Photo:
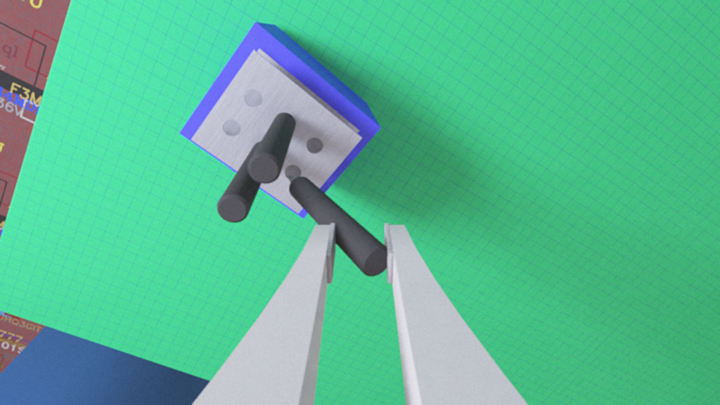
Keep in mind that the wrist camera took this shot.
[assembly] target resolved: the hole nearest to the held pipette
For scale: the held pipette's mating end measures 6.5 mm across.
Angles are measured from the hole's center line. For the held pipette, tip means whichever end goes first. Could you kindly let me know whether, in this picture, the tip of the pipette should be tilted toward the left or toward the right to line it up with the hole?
The tip should be tilted toward the right.

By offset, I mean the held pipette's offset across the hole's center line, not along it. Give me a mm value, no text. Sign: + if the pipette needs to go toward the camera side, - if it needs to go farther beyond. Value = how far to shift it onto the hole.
-2.5

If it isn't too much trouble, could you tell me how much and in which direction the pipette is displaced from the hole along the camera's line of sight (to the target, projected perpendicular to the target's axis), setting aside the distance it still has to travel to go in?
2.5 mm toward the camera

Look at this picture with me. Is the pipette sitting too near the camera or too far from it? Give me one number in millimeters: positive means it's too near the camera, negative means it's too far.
+2.5 mm

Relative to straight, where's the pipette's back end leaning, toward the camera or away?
It's leaning toward the camera.

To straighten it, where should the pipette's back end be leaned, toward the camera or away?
It should be leaned away from the camera.

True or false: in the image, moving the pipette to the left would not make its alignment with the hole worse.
False

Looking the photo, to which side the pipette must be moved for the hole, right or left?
Right
